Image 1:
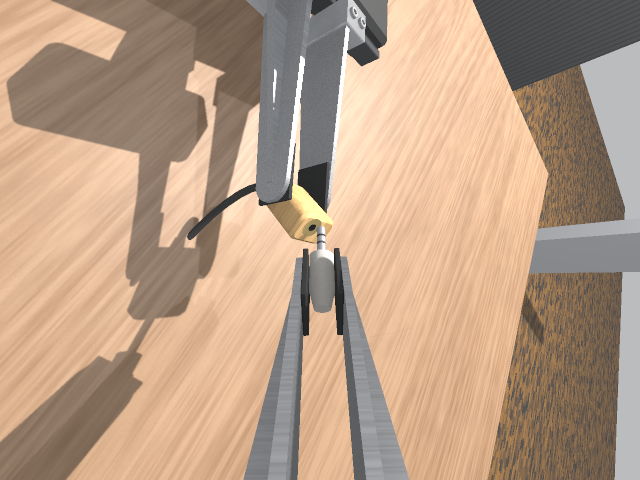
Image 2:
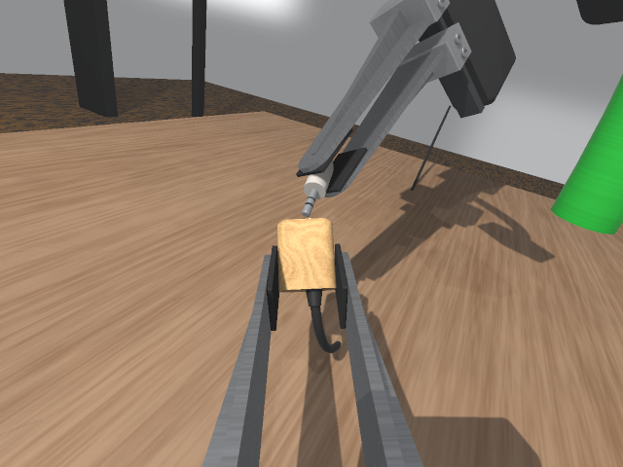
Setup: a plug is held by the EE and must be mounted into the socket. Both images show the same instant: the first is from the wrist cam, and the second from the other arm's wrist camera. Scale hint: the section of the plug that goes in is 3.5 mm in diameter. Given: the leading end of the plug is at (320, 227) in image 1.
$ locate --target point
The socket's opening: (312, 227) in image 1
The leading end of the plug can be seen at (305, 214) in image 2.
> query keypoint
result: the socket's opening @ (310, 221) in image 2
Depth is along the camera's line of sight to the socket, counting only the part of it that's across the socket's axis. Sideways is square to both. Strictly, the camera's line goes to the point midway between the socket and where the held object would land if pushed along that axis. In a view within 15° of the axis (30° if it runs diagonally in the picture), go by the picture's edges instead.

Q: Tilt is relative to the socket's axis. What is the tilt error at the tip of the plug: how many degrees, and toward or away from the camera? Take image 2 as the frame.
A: 27° toward the camera
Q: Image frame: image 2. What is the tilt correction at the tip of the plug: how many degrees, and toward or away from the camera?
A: 27° away from the camera
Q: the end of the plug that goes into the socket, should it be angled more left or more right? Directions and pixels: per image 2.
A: right
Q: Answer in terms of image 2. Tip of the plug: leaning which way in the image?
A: Left
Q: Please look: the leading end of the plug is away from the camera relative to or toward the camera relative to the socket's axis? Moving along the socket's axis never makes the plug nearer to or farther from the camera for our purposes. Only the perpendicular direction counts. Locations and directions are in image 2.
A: toward
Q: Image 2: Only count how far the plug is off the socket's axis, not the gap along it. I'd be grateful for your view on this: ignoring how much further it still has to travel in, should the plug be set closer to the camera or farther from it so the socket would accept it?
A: farther
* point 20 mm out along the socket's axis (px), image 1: (339, 260)
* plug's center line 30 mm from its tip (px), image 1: (322, 293)
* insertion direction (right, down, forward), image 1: [-0.53, -0.64, 0.56]
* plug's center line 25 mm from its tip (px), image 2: (320, 174)
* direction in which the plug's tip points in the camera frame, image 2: [-0.26, 0.74, -0.62]
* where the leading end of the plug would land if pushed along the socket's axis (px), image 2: (305, 220)
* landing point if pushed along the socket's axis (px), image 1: (318, 224)
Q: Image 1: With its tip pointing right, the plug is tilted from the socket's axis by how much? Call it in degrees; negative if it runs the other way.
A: 30
